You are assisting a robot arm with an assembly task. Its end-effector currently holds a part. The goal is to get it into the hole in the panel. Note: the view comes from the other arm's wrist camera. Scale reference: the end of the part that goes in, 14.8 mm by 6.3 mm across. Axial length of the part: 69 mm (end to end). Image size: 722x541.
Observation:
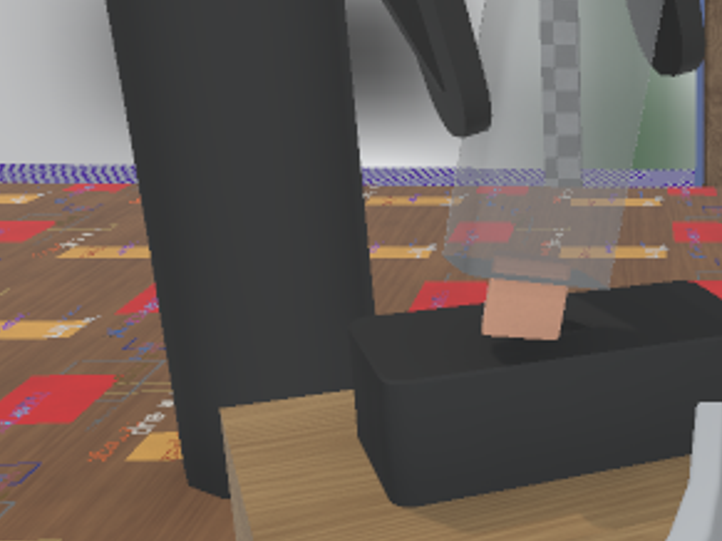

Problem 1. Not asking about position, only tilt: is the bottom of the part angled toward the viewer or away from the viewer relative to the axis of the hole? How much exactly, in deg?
Toward, 5°
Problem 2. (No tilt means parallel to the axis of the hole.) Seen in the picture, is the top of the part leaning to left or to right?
right
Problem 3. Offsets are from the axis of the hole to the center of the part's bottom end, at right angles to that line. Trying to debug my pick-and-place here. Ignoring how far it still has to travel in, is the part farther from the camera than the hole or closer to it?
Closer
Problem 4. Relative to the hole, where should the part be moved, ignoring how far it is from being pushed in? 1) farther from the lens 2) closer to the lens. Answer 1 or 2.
1
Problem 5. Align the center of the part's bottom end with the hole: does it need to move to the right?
Yes
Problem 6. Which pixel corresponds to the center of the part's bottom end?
x=515, y=333
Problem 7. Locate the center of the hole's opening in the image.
x=545, y=326
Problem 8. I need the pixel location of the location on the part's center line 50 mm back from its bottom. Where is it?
x=563, y=62
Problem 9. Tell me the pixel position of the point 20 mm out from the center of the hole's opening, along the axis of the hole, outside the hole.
x=541, y=225
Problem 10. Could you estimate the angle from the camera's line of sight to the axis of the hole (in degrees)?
72°
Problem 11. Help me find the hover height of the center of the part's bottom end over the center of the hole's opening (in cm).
0.18 cm
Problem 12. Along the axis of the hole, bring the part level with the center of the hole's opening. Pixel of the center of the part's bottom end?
x=515, y=342
